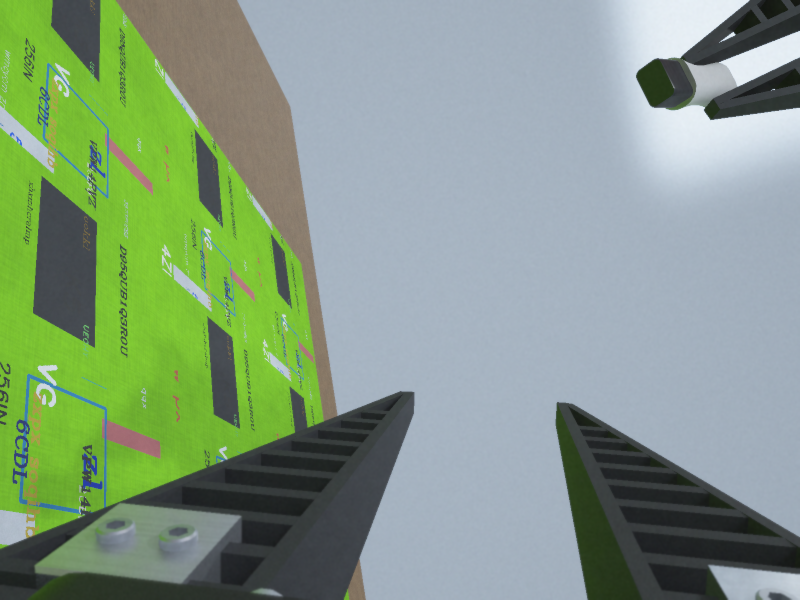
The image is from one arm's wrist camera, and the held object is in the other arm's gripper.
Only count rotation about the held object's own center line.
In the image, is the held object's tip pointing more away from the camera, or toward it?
Toward

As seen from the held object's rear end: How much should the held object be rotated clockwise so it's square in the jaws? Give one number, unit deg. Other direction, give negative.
7

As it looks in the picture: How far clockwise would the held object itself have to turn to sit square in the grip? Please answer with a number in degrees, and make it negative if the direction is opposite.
-7

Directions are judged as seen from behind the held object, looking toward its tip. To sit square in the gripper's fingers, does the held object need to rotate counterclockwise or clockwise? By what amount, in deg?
7° clockwise
